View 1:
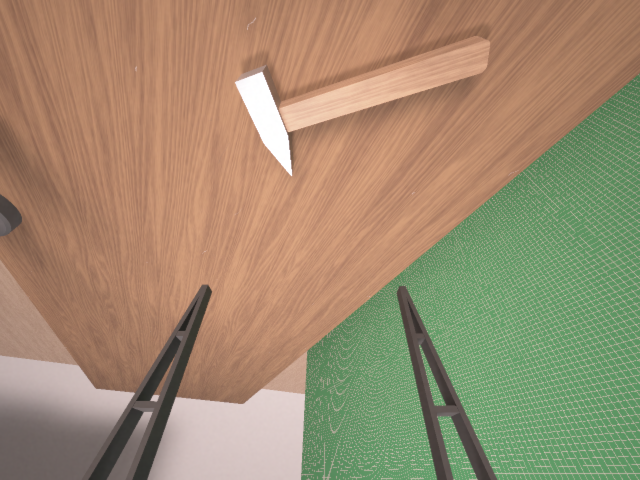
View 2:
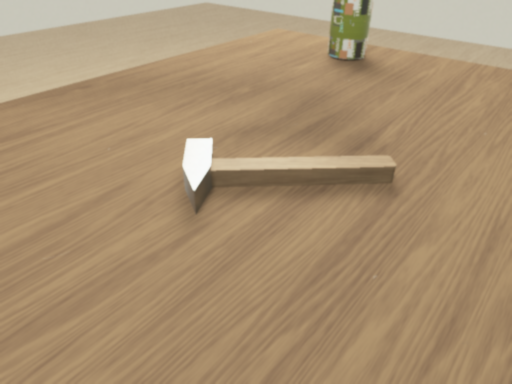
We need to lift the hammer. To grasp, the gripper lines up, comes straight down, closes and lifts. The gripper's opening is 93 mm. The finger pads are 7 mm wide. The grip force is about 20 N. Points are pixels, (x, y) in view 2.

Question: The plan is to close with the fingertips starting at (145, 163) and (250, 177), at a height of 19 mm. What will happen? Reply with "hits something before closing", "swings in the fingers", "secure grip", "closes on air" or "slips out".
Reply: secure grip
